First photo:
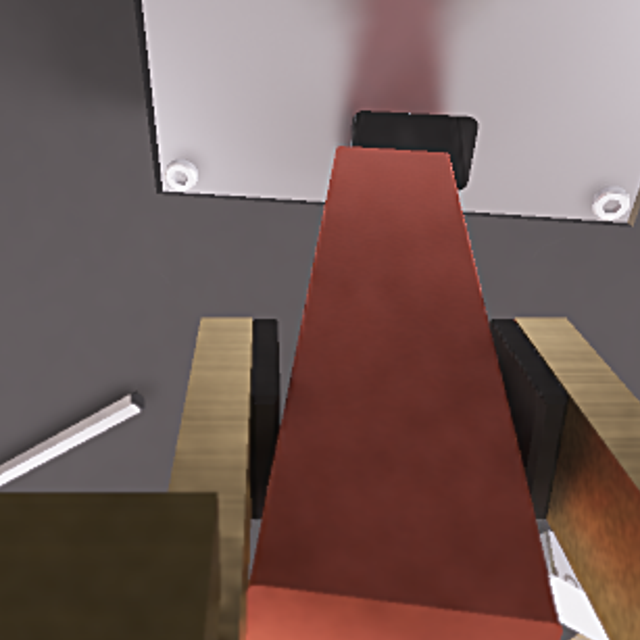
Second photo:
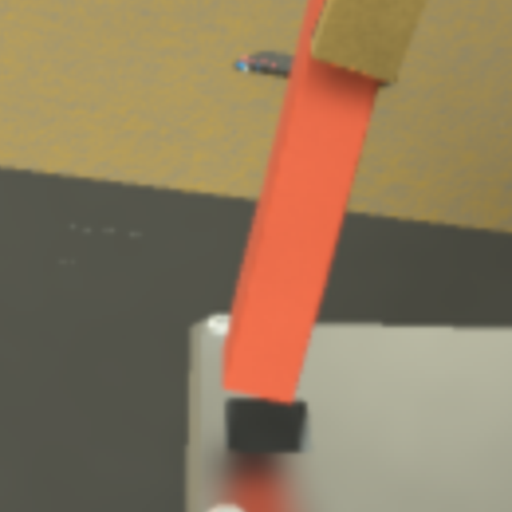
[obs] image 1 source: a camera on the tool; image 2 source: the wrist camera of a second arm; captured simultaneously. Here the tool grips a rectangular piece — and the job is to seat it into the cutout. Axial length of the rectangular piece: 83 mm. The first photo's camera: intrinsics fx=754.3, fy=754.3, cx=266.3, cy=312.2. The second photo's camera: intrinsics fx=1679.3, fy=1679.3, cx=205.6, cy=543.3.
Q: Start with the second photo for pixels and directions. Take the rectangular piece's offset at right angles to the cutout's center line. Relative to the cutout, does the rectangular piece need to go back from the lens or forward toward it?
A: Forward toward the lens, 3 mm.

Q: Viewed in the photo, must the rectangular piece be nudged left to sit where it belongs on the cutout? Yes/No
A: No

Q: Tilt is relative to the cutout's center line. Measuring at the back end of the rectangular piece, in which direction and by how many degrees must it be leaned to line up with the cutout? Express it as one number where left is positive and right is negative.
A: +11°
